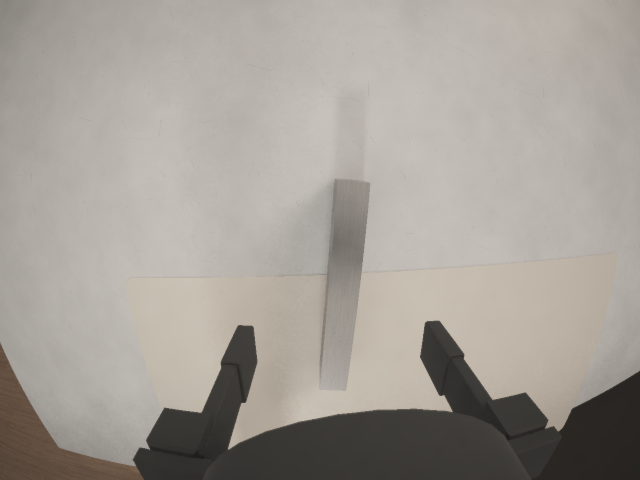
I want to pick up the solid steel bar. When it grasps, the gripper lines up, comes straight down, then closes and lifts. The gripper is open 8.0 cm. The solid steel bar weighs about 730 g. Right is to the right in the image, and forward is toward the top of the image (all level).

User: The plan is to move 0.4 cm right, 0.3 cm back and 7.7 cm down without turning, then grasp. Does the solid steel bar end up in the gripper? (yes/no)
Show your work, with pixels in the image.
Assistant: Open fingertips: (281, 290) and (394, 288)
Their height above the table: 1.3 cm
Way in: clear.
The fingers overlap it by 1.9 cm from their tips.
Width at the pads: 2.0 cm
Once gripped, the pads press on it head-on.
Weight: about 730 g
Center of mass: (341, 290), 0.1 cm horizontally from the middle of where it's gripped
The pads can hold that.
Answer: yes

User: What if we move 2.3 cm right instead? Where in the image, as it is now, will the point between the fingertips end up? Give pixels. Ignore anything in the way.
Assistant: (388, 343)

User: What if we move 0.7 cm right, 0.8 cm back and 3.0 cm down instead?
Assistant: (348, 328)
